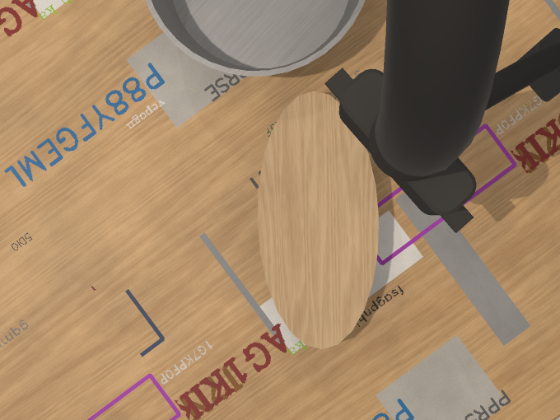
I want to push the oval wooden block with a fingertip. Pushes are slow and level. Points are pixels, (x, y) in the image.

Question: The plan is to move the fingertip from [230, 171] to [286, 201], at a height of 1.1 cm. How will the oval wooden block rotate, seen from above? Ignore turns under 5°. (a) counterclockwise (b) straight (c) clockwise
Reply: b

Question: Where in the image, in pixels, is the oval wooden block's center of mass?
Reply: [318, 219]

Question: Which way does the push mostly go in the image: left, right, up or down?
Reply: right
